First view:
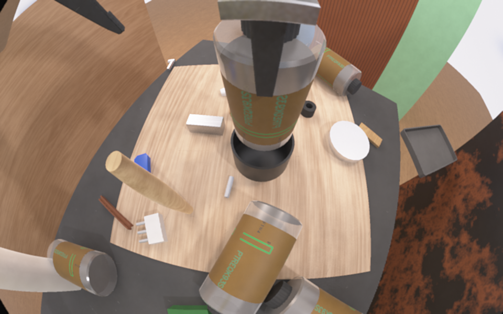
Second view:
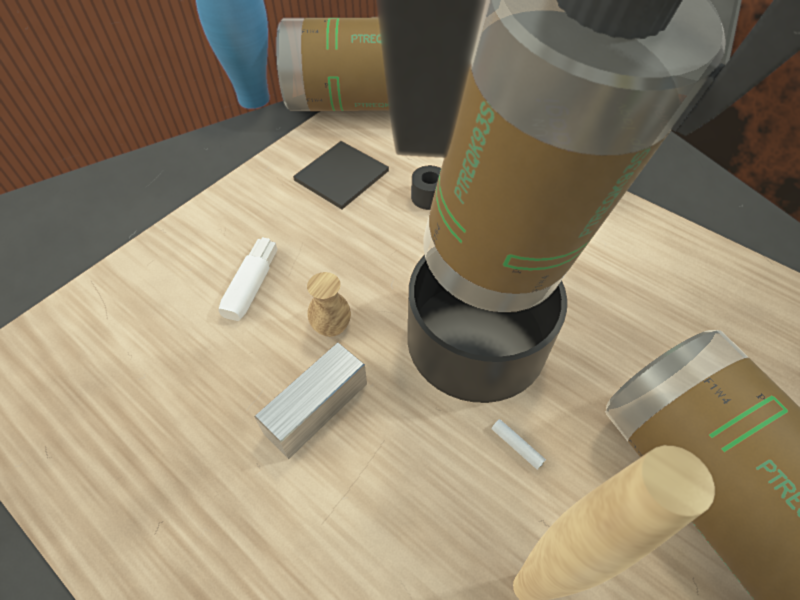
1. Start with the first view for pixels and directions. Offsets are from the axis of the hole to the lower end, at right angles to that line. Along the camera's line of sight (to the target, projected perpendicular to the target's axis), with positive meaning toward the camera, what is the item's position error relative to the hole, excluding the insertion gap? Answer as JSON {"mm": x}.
{"mm": -1.7}
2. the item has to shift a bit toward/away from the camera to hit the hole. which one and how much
toward, 1.7 mm
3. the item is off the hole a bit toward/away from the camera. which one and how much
away, 1.7 mm
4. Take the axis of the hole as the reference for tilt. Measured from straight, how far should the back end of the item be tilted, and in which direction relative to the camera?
9.0°, away from the camera
